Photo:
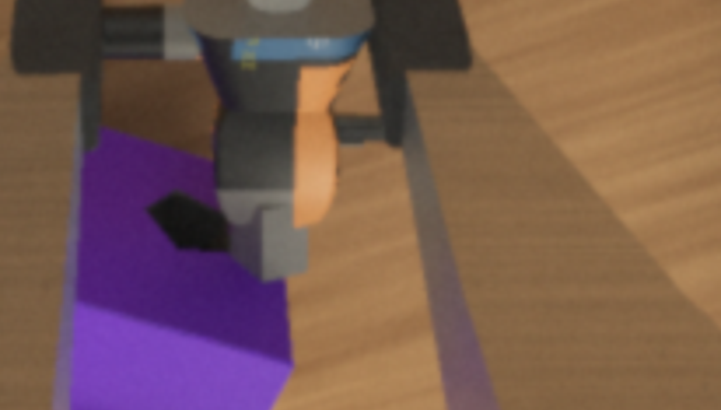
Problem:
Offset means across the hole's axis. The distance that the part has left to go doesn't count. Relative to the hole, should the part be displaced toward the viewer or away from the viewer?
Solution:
Away from the viewer
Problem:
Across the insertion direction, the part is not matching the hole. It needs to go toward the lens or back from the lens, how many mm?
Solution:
Back from the lens, 1 mm.
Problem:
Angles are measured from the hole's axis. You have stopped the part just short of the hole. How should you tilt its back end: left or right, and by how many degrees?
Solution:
Right, 19.9°
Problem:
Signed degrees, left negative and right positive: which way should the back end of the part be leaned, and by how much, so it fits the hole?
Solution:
+19.9°
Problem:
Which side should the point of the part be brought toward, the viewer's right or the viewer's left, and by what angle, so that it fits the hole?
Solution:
The viewer's left, 19.9°
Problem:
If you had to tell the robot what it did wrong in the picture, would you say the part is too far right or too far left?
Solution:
I'd say it's too far right.
